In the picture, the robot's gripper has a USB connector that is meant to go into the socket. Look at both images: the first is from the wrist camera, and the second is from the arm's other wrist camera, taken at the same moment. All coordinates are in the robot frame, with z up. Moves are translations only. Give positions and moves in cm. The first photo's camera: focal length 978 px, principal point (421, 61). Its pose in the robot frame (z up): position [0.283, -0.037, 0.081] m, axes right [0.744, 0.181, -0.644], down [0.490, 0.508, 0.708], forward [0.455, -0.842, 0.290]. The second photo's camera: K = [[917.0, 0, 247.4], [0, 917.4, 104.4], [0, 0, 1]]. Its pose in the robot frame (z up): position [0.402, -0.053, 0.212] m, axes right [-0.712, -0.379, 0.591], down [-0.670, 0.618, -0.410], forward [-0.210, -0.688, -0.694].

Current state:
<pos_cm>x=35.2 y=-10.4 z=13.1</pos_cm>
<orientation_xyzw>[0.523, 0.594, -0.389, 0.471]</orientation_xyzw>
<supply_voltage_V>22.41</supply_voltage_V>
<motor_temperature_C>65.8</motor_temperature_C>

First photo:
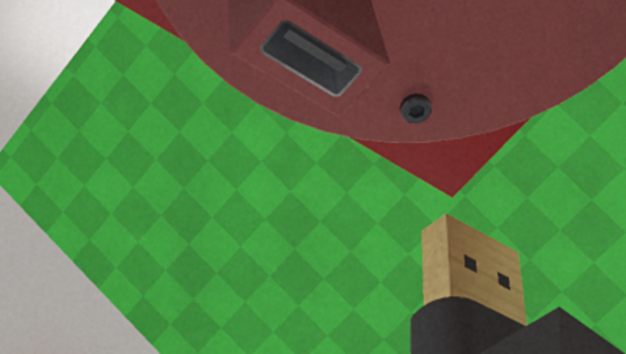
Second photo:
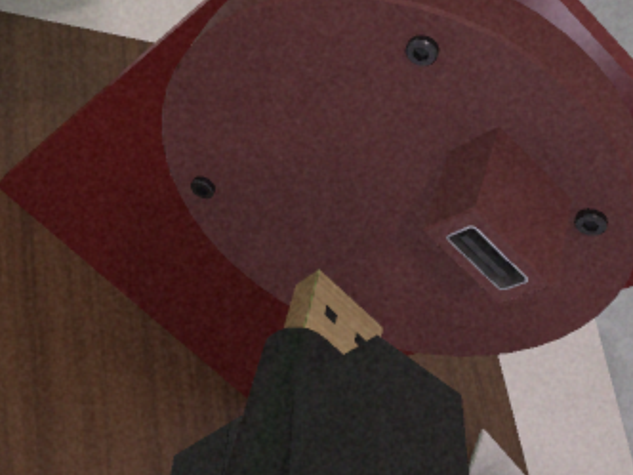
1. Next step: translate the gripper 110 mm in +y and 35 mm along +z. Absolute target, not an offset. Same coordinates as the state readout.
x=35.2 y=0.6 z=16.6

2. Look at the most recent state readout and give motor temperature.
65.8 C

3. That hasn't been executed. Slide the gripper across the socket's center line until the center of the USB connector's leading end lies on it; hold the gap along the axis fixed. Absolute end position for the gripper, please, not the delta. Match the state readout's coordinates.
x=33.2 y=-10.4 z=13.2
